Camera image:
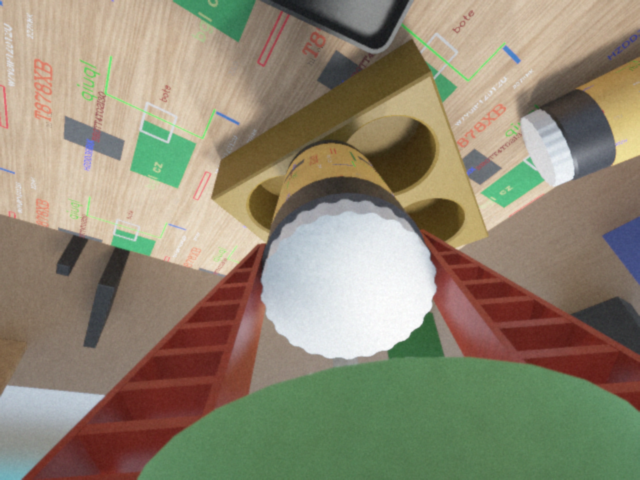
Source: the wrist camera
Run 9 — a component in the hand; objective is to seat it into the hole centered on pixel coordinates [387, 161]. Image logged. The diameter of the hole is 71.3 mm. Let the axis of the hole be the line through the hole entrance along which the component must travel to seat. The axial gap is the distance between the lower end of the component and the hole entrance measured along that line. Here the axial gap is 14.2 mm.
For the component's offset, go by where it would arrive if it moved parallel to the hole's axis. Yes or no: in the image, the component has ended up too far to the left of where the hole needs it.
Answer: Yes
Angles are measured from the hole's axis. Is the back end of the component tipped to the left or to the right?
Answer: right
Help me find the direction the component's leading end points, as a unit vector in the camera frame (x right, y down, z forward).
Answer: [-0.02, -0.43, 0.90]
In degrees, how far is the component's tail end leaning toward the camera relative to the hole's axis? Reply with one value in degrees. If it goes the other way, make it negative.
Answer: 24.5
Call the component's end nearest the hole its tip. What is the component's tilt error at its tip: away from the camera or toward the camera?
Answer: The tip is off by 24.5° away from the camera.
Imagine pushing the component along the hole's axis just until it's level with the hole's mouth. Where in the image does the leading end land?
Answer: [328, 172]
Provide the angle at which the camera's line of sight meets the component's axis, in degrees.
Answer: 16.2
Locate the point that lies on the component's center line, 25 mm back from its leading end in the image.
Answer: [331, 195]
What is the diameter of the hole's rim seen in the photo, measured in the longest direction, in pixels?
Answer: 99
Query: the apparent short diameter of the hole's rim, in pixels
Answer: 75
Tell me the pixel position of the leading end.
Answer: [329, 184]
